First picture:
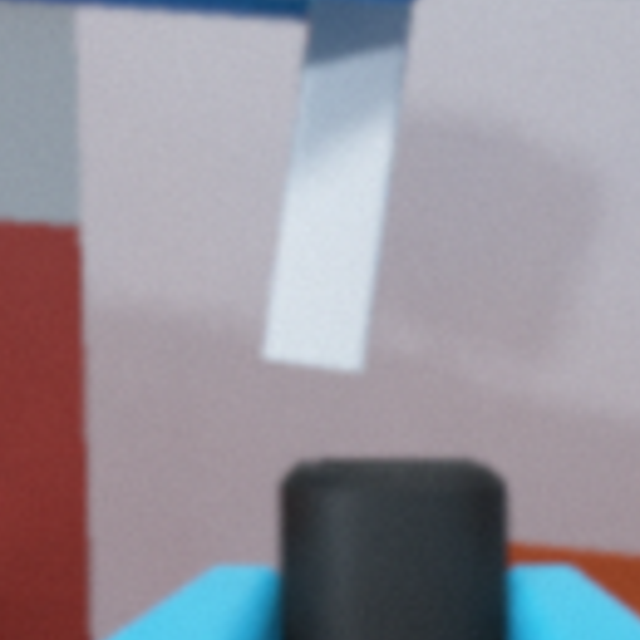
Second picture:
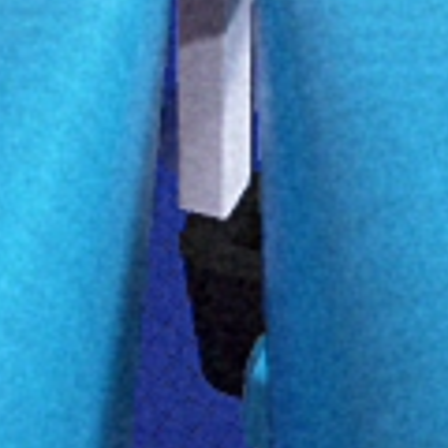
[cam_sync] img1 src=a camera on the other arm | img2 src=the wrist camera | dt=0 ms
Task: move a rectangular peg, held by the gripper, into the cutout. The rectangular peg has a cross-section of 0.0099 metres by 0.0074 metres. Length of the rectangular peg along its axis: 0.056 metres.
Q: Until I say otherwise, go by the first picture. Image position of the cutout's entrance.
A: [373, 462]
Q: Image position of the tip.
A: [312, 362]
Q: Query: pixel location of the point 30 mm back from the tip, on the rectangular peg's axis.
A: [353, 59]
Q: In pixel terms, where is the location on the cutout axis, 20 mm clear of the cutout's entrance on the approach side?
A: [370, 257]
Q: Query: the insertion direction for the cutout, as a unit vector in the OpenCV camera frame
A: [0.01, 1.00, 0.09]
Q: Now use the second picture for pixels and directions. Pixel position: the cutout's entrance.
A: [267, 224]
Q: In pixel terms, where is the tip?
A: [214, 192]
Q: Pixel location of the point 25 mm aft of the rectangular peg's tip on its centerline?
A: [213, 31]
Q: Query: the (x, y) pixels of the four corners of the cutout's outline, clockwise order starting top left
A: [255, 195], [304, 205], [279, 256], [229, 244]
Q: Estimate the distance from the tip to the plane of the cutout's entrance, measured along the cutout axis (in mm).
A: 10.0 mm
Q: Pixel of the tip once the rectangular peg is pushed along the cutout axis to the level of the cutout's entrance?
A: [222, 247]
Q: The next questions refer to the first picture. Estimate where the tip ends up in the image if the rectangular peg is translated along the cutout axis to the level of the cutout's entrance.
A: [314, 461]
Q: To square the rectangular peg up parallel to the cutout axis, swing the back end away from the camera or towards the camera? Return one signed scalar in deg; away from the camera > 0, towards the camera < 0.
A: 3
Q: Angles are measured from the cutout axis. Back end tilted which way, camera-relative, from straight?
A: Toward the camera.
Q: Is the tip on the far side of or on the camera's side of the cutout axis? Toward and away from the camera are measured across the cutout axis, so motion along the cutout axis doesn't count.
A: Far side
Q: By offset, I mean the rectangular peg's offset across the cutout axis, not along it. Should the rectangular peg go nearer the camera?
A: Yes
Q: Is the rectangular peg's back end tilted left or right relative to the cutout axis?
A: Right
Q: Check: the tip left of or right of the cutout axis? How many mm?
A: Left, 5.9 mm
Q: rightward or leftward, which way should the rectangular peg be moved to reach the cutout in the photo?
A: rightward
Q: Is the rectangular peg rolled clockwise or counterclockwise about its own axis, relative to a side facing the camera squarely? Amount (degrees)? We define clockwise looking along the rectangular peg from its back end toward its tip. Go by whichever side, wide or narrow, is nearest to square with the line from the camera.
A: Counterclockwise, 3 degrees
